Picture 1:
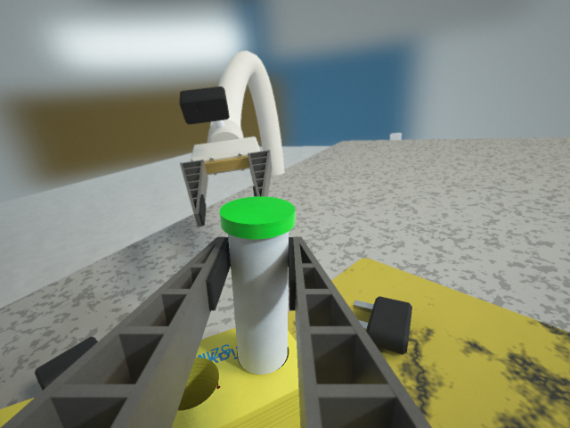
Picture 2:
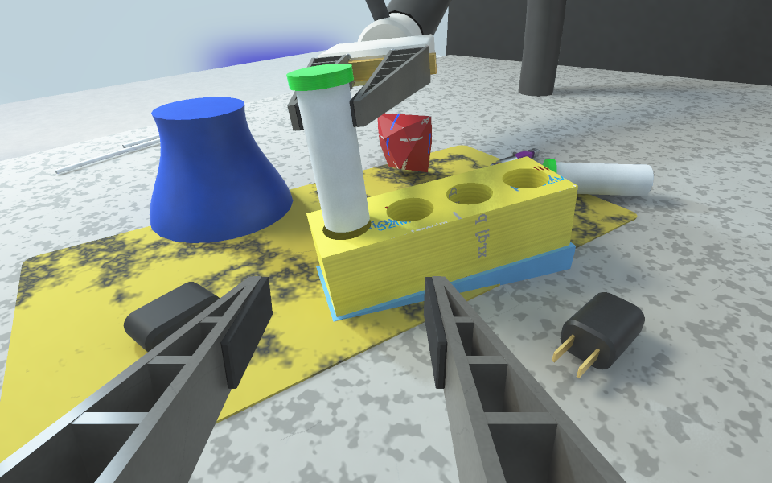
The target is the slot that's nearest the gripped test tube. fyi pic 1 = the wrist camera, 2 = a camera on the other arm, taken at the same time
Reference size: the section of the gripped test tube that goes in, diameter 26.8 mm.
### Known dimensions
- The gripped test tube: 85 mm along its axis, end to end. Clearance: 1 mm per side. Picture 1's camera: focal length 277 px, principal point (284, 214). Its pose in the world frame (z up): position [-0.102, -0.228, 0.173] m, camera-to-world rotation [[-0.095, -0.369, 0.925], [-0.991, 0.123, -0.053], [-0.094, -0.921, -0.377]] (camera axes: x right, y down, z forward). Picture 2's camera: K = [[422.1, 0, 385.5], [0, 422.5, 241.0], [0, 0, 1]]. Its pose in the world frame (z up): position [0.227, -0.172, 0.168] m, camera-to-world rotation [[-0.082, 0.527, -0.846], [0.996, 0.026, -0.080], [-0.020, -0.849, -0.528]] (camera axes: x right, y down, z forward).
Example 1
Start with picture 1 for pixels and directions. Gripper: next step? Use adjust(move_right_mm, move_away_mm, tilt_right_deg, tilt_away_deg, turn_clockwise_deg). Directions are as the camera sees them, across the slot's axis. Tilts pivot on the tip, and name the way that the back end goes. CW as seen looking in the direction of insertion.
adjust(0.2, 2.4, 0, 3, 0)
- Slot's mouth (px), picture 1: (263, 351)
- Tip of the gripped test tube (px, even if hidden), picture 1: (262, 353)
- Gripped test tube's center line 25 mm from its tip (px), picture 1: (261, 317)
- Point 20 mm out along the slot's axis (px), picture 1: (262, 322)
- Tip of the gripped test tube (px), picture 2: (347, 222)
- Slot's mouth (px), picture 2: (346, 226)
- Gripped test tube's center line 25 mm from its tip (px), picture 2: (340, 183)
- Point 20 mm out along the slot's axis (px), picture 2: (340, 196)
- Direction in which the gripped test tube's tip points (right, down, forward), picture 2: [0.12, 0.85, 0.51]
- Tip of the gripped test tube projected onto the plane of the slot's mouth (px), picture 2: (347, 224)
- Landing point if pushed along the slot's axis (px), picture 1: (262, 355)
